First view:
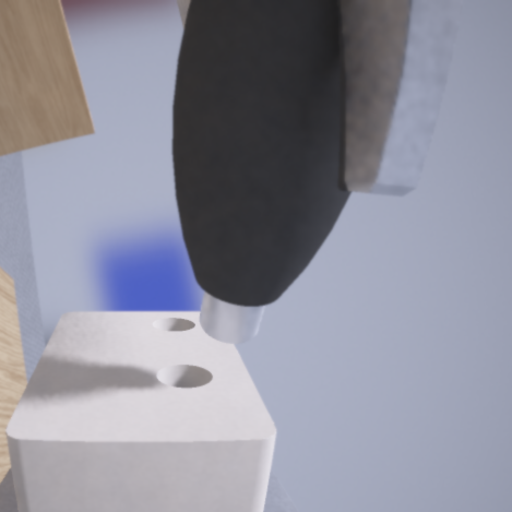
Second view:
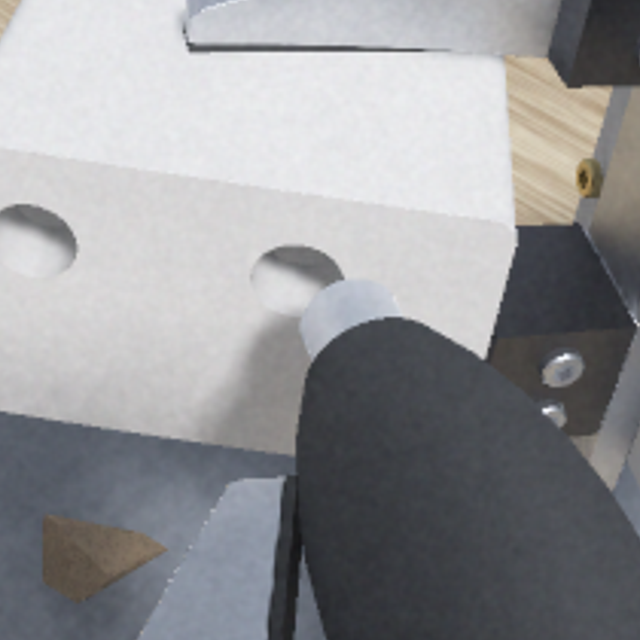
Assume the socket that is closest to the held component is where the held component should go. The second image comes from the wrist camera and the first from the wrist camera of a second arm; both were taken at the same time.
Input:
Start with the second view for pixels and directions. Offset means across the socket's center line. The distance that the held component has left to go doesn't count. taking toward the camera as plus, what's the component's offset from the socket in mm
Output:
+5 mm
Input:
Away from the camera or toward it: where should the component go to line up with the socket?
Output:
Away from it
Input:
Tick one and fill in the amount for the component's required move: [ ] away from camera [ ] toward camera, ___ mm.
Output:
Away from camera, 5 mm
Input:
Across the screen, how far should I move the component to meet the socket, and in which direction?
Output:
4 mm to the left
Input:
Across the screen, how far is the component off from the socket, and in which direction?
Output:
4 mm to the right
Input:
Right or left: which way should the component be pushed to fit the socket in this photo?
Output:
It should be pushed to the left.
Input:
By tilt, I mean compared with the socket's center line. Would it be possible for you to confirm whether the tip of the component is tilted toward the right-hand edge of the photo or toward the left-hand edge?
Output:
It is tilted toward the left-hand edge.
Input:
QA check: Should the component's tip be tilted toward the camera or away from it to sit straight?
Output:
The tip should be tilted 4° toward the camera.
